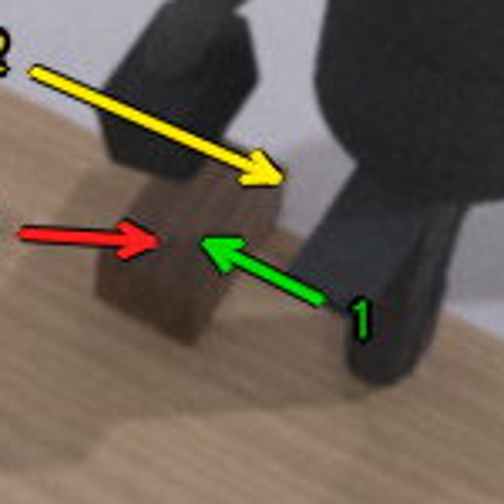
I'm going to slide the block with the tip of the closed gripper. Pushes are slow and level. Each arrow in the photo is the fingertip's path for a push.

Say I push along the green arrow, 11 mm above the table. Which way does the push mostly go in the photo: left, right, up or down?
left

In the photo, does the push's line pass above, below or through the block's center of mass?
Through it

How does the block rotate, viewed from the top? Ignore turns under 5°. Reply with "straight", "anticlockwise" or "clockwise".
straight
